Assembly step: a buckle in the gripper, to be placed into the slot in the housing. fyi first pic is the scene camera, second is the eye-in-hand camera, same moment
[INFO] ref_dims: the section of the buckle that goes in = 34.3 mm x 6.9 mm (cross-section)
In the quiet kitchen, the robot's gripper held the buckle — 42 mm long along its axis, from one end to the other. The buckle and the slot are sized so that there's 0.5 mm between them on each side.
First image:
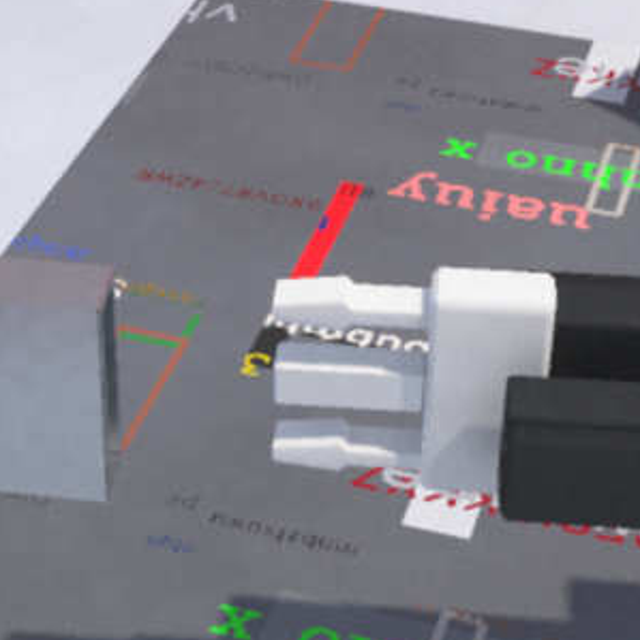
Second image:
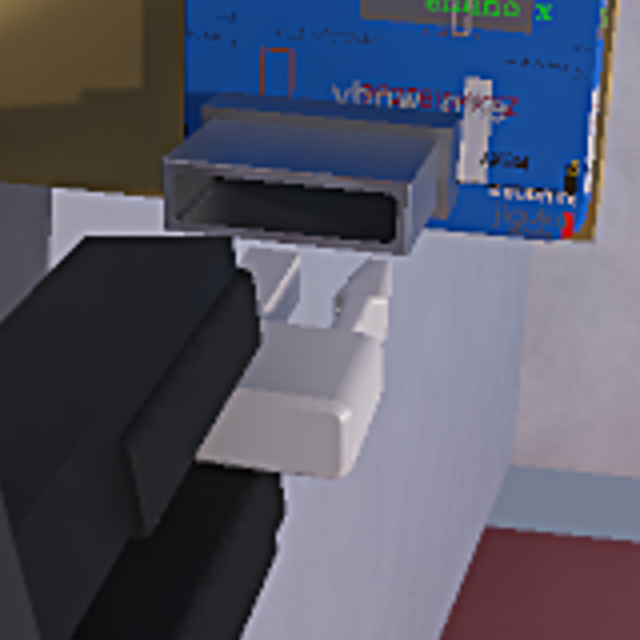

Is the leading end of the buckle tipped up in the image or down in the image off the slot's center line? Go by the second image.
Up

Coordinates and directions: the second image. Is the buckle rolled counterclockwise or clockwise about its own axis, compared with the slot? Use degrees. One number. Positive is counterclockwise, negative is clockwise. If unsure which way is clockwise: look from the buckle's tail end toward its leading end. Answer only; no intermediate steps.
-0.9

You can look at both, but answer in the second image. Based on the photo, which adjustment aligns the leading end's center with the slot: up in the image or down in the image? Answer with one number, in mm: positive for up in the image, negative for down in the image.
+0.3

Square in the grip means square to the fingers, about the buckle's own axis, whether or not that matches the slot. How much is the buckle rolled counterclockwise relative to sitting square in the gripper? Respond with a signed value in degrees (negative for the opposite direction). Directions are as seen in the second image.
-6.8
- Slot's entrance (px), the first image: (111, 387)
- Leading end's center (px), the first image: (275, 372)
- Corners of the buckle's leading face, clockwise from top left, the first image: (277, 278), (277, 435), (273, 462), (273, 303)
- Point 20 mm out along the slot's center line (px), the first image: (235, 399)
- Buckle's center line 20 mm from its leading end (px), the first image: (403, 380)
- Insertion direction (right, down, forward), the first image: [-0.99, -0.09, 0.11]
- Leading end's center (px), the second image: (276, 271)
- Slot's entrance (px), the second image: (282, 208)
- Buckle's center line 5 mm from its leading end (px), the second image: (266, 286)
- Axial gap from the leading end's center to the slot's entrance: 26.4 mm
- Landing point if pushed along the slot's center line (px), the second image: (324, 209)
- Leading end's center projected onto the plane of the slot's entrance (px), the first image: (109, 356)

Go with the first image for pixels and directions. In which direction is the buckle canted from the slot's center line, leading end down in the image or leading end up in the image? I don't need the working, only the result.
Down

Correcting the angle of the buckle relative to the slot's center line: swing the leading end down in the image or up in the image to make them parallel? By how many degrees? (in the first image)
2.0° up

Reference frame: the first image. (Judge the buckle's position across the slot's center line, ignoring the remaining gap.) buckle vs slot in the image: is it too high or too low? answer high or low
high

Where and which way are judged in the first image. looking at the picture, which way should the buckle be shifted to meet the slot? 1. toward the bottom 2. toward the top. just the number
1
